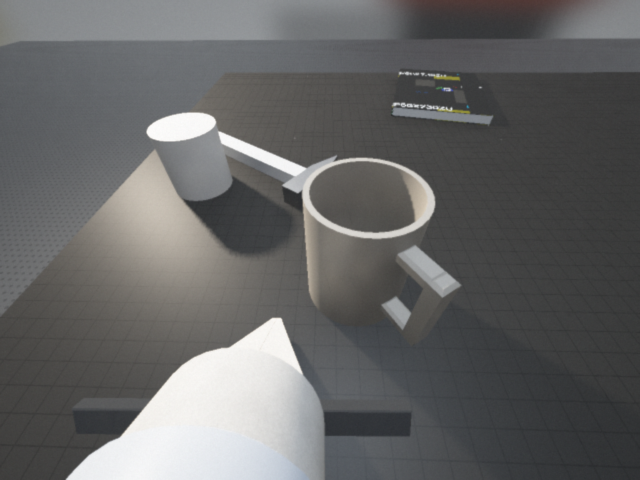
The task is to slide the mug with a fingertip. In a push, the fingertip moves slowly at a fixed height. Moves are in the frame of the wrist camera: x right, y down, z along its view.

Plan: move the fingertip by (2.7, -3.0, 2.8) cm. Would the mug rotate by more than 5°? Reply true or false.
true

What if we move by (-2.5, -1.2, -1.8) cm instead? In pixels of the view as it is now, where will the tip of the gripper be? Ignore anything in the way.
(230, 310)

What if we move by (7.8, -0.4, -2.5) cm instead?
(406, 328)
